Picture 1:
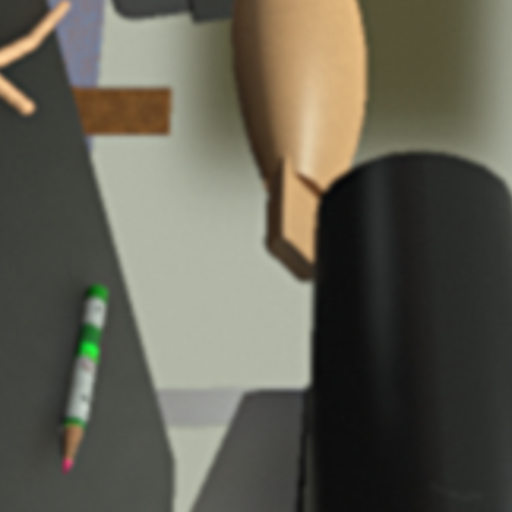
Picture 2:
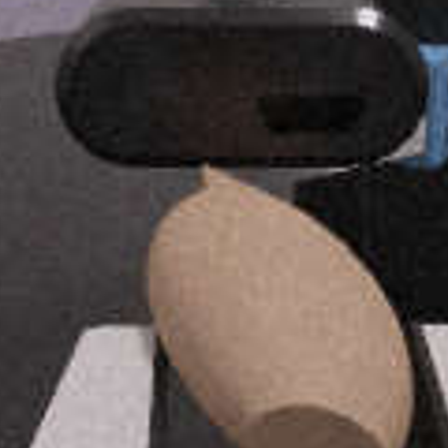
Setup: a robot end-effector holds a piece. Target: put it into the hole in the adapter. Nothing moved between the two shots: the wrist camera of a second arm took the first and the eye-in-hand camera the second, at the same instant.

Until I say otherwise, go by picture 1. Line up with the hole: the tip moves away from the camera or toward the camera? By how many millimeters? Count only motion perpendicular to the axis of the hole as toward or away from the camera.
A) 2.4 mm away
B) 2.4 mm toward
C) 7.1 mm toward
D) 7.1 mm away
C
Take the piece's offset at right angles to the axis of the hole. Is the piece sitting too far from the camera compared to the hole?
Yes
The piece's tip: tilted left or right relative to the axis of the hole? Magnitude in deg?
Right, 1°
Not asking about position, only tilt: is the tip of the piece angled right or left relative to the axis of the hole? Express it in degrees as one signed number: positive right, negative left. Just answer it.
+1
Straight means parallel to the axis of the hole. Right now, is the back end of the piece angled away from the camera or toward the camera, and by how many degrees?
Toward the camera, 4 degrees
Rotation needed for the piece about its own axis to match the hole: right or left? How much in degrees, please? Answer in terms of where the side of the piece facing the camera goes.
Right, 27°
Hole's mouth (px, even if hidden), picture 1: [383, 232]
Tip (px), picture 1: [296, 263]
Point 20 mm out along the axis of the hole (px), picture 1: [378, 69]
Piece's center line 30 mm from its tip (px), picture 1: [301, 29]
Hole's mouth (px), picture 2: [311, 114]
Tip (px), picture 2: [239, 195]
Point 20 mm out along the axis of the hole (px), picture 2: [334, 169]
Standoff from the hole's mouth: 1.8 mm
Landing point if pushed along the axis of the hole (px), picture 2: [238, 190]
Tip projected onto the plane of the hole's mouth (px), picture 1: [295, 279]
